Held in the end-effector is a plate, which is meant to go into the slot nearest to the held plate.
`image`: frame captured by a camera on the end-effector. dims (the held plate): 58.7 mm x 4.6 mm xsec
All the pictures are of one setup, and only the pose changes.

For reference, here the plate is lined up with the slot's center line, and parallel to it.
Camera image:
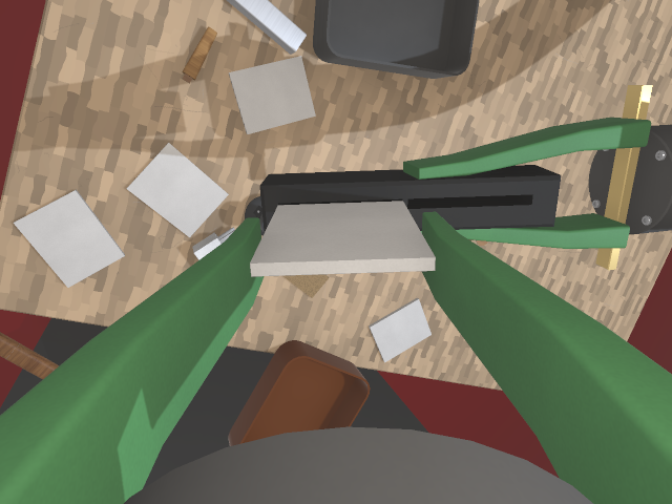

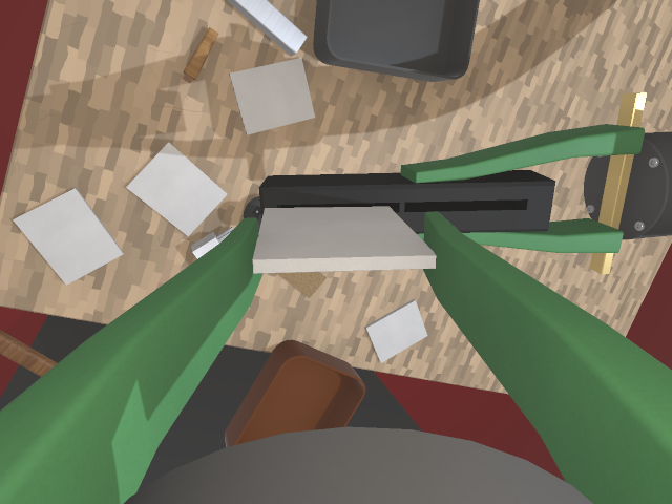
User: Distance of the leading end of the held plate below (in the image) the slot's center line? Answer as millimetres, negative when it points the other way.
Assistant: 0

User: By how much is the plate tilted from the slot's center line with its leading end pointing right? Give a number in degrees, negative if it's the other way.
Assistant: -6

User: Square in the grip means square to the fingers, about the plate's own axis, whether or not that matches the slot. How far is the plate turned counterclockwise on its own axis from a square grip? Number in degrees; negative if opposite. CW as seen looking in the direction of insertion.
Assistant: -3

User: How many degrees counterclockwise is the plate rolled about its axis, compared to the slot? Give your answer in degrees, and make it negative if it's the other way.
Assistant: -2

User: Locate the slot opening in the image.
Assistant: (338,208)

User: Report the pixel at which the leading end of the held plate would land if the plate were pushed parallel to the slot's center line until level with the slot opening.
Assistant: (327,208)

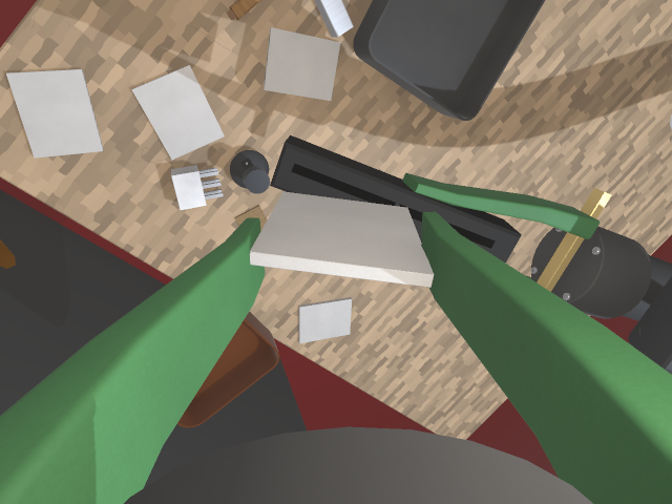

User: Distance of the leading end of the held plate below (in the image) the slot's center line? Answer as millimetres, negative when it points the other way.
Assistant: 0

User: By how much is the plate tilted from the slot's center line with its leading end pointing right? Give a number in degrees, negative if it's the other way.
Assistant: 2

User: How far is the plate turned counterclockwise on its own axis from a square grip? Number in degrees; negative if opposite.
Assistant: -9

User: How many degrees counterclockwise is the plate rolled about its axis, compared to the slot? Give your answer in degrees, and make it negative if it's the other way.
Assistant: 14

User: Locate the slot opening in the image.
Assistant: (344,187)

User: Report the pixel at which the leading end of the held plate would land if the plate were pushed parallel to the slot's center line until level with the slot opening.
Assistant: (344,187)

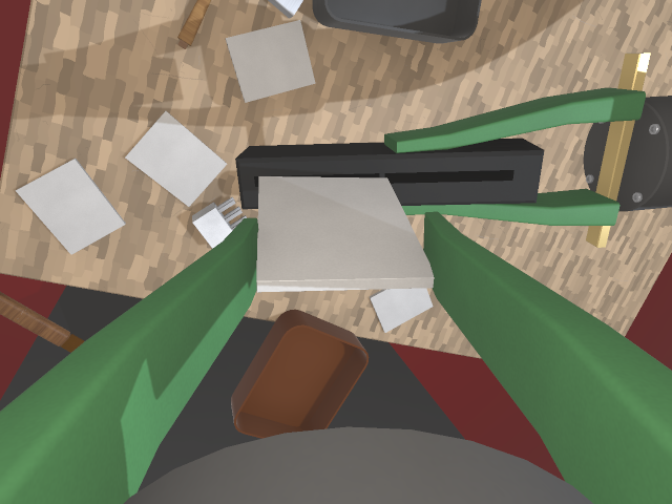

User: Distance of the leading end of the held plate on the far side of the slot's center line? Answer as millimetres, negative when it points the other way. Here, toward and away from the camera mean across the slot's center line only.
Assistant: -2

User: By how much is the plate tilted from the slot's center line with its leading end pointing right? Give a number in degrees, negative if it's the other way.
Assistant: -13

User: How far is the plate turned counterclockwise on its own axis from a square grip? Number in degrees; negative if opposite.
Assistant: -6

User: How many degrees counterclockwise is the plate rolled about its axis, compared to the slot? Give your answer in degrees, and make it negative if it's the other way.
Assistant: -6

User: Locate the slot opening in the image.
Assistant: (316,180)

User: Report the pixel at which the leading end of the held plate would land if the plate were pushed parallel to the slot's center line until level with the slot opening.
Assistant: (325,177)

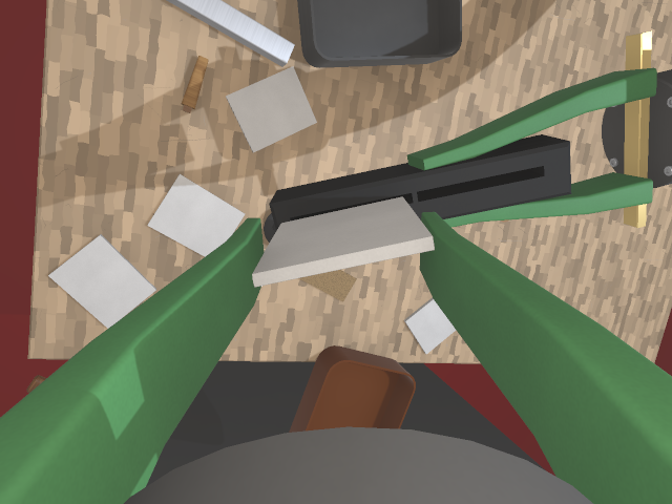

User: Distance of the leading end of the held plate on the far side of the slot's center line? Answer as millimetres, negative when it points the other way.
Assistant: 1

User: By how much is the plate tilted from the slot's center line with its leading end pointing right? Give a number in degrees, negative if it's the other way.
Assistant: 1

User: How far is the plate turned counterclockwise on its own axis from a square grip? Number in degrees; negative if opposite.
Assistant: 11

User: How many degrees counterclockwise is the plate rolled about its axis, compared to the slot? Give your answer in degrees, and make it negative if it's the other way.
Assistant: 1

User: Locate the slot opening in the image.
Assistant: (351,210)

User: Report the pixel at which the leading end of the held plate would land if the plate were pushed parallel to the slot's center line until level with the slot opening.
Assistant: (342,213)

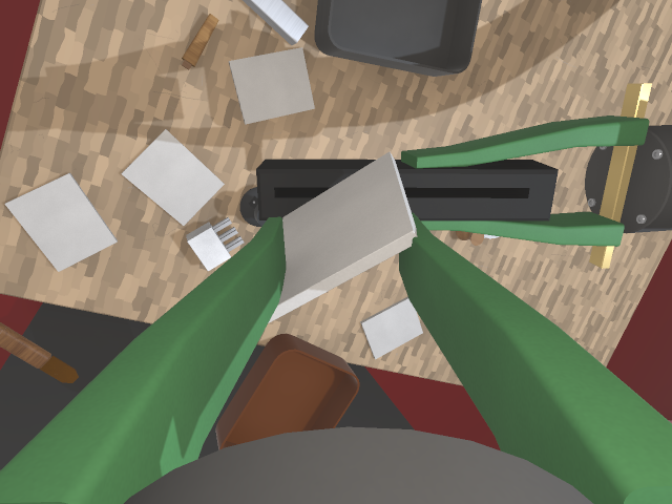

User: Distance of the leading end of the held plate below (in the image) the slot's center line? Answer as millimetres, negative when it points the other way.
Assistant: -3

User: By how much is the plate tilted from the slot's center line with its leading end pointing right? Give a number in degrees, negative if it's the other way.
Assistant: 0

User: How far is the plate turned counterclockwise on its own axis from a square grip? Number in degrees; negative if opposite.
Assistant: 32

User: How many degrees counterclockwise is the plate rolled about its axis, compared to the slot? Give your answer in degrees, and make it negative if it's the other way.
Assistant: 34

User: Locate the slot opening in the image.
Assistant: (336,192)

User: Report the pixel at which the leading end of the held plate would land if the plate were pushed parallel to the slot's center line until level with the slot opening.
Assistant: (336,187)

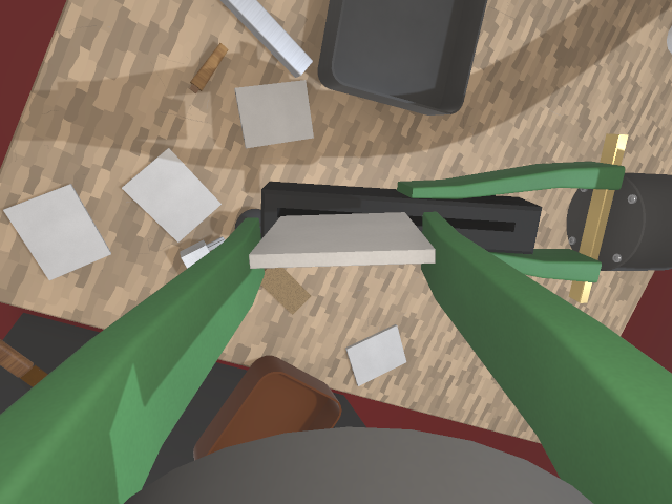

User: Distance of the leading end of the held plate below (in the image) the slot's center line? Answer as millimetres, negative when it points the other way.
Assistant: -1

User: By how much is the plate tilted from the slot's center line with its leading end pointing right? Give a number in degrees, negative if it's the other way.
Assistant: 2

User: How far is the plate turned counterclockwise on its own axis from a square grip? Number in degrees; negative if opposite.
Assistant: 0

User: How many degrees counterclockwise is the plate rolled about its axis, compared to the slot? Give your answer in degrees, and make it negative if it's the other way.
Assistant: 6

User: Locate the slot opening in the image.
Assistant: (336,216)

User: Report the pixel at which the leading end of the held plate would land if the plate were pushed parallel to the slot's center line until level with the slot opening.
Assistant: (342,213)

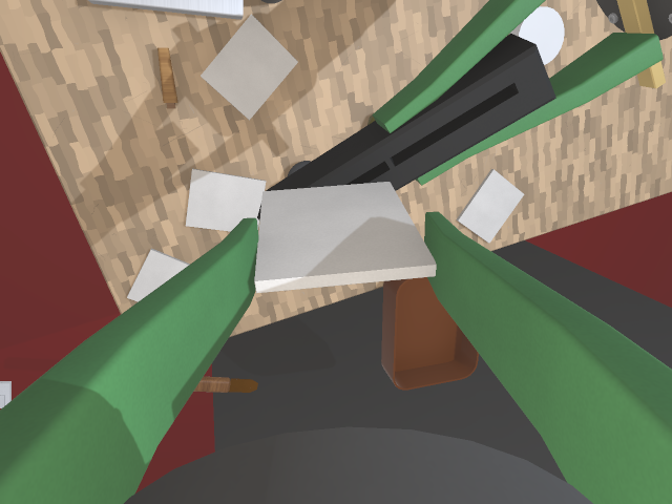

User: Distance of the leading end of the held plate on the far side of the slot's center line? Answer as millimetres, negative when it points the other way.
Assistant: -5

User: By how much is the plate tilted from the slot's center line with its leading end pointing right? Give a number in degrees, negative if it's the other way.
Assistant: -5

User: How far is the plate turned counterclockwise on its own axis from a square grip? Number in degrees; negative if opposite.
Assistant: 0

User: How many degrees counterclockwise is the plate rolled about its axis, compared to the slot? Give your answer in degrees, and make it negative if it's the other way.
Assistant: -31

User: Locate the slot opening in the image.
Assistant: (333,197)

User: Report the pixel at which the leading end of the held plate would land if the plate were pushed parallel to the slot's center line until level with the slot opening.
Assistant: (327,187)
